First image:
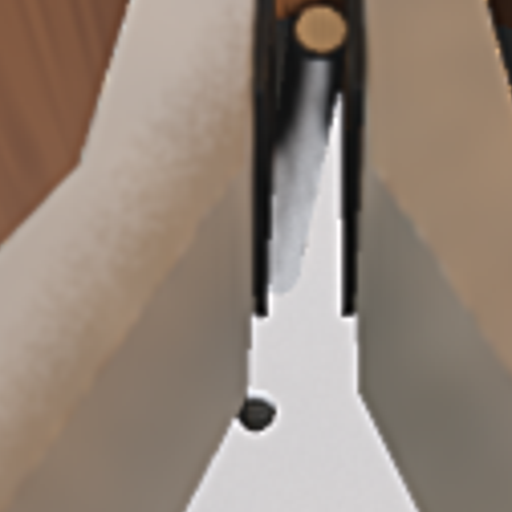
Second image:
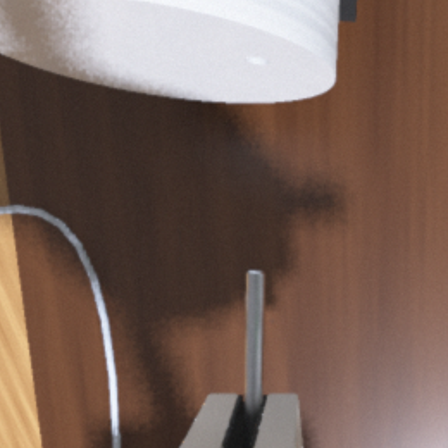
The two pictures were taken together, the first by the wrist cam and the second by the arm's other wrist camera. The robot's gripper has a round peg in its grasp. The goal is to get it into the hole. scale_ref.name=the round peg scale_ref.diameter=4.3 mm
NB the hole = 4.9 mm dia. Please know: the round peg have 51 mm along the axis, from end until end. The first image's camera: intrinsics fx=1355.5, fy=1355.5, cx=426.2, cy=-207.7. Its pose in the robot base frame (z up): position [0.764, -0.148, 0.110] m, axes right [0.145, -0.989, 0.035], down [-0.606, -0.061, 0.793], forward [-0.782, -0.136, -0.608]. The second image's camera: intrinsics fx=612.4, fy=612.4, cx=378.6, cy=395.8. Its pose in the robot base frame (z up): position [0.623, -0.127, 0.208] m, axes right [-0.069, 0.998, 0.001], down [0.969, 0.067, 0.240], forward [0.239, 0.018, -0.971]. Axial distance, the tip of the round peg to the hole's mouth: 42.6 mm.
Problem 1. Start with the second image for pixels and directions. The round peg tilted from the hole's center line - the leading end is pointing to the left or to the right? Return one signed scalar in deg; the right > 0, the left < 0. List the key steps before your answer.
Leading end at (256, 270)
30 mm back along its center line: (253, 398)
If it were straight, that would be at (253, 398)
The difference has a component of 0.0 px to the left
At about 4.28 px/mm, that's 0.0 / 4.28 = 0.0 mm
Its rear end leans asin(0.0 / 30) = 0° that way
Answer: 0
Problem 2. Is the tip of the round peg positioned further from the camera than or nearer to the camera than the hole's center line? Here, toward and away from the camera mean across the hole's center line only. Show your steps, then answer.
The second image: leading end at (256, 270), hole at (257, 60)
The first image: leading end at (277, 273), hole at (256, 410)
Let g be the gap along the axis, d the offset away from the second image's camera, and s the offset to the right in the second image
s ≈ 0.5 mm
In the second image it looks 41.9 mm out along the axis: 0.97 g + 0.24 d = 41.9
In the first image it looks 12.1 mm out along the axis: 0.23 g + 0.97 d + 0.03 s = 12.1
Solving: g = 42.6 mm, d = 2.4 mm
Answer: further
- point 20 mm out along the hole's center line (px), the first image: (264, 364)
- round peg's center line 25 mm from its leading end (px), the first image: (294, 174)
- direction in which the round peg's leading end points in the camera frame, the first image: [-0.15, 0.61, 0.78]
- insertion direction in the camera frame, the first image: [-0.15, 0.61, 0.78]
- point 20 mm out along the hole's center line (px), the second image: (255, 163)
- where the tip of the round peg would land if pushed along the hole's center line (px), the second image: (260, 64)
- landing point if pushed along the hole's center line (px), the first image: (256, 388)
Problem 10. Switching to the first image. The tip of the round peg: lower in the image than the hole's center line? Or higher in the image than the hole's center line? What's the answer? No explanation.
higher
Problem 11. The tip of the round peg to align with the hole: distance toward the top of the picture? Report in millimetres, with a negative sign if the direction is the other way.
-2.5
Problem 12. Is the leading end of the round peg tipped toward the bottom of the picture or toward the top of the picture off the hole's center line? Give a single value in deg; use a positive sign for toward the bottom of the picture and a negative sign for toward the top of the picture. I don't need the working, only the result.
0
